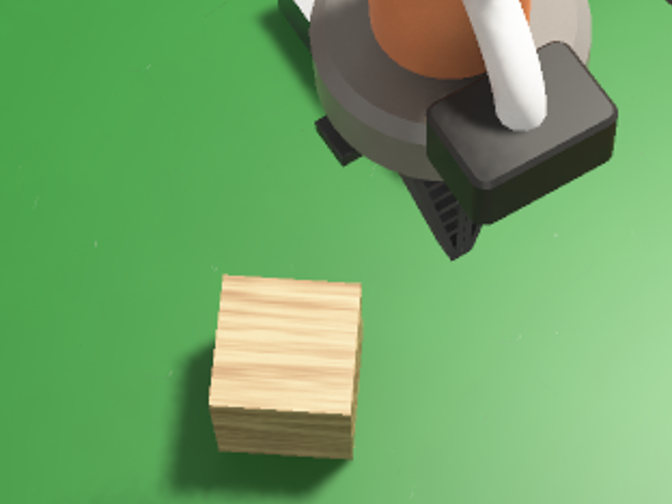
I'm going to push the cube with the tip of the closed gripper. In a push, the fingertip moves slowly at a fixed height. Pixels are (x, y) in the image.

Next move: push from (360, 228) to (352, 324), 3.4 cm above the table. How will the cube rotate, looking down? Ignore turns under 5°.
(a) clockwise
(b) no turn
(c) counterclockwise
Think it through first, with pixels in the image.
In the image, it goes mostly down.
The center of mass is at (289, 368). Projected to the push's height, it's at (288, 364).
The push's line passes right of the center of mass.
Pushing down, right of the center of mass, turns it clockwise.
Answer: a
